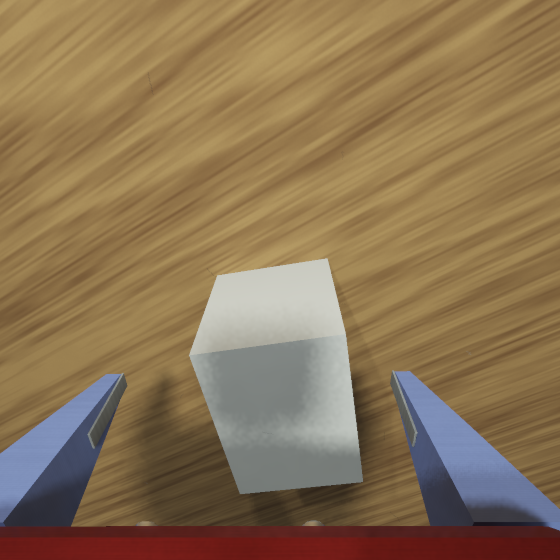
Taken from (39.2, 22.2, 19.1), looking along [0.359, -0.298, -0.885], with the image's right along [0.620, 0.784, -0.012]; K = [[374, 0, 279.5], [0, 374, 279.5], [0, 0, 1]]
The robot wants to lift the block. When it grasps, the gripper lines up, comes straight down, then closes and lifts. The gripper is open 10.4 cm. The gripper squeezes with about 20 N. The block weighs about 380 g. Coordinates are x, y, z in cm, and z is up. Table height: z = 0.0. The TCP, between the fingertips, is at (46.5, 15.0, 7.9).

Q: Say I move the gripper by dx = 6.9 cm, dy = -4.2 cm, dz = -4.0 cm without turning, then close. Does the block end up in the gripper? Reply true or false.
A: true
